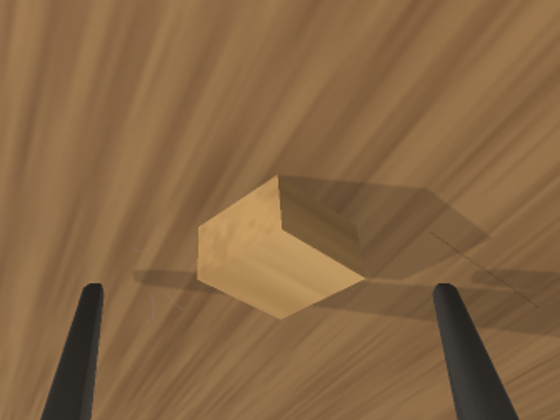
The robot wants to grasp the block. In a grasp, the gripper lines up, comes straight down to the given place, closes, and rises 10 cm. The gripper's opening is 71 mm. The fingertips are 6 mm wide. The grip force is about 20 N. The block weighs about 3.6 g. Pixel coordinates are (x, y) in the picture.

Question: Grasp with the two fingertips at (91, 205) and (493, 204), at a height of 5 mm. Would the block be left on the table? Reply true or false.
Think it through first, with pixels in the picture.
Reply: Way in: clear.
The fingers overlap it by 7 mm from their tips.
They meet a corner or a slope.
That's too steep for friction to hold.
Answer: true
